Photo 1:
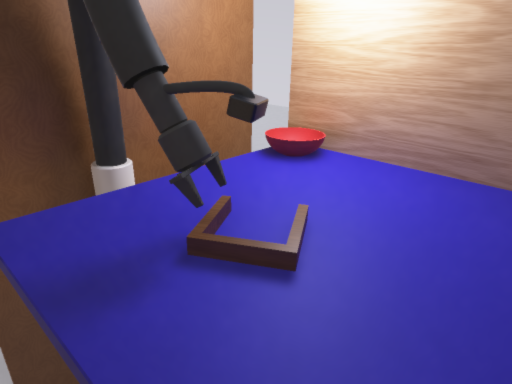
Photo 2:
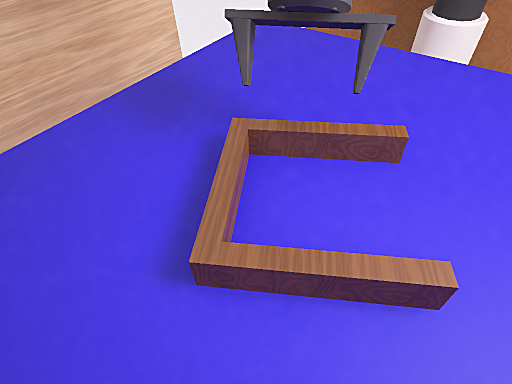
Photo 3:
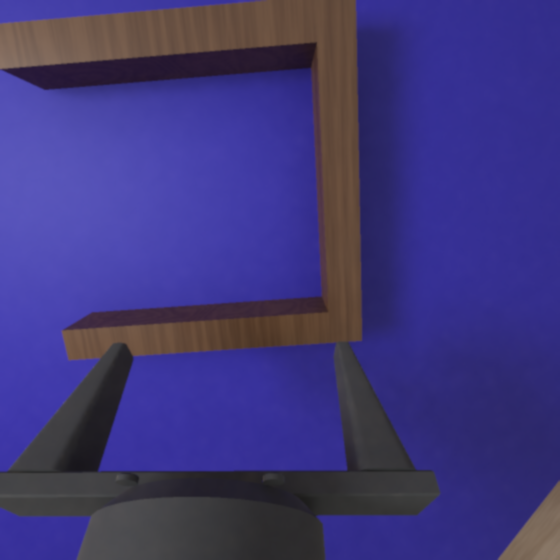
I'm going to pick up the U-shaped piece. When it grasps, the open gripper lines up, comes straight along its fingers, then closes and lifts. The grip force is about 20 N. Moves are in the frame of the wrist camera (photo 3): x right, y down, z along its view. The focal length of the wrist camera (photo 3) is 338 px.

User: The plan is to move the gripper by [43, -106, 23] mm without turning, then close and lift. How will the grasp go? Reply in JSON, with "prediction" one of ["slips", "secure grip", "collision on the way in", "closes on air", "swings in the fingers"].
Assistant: {"prediction": "secure grip"}
